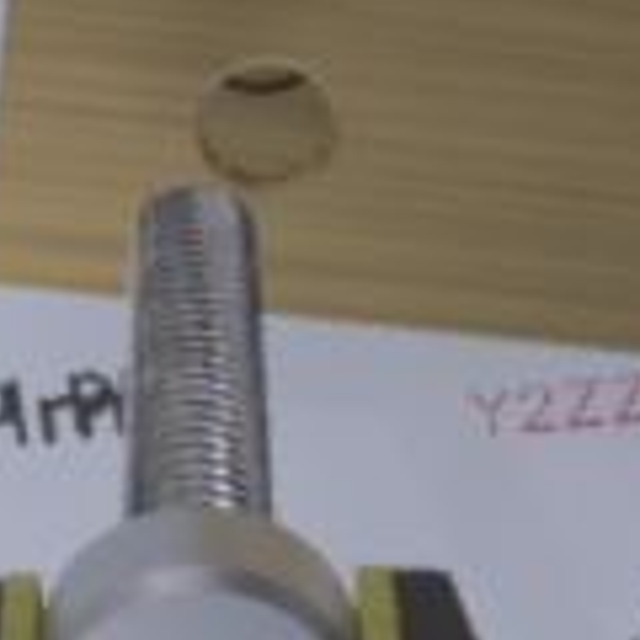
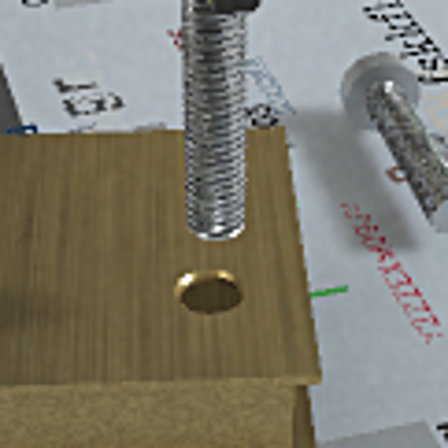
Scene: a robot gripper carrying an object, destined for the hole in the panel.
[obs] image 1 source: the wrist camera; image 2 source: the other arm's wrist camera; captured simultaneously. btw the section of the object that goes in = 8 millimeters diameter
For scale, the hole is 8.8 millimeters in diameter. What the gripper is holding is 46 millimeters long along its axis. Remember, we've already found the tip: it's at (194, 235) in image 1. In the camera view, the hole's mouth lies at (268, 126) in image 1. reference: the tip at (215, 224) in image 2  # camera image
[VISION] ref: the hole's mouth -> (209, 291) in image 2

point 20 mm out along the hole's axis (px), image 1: (278, 270)
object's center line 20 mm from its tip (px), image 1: (196, 408)
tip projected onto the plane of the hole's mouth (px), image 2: (216, 313)
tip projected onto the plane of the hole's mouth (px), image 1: (193, 128)
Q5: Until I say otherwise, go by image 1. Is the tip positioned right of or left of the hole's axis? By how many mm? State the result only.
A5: 5 mm left
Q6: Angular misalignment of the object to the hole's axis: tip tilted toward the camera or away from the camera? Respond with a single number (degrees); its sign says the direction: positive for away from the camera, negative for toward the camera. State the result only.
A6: 0
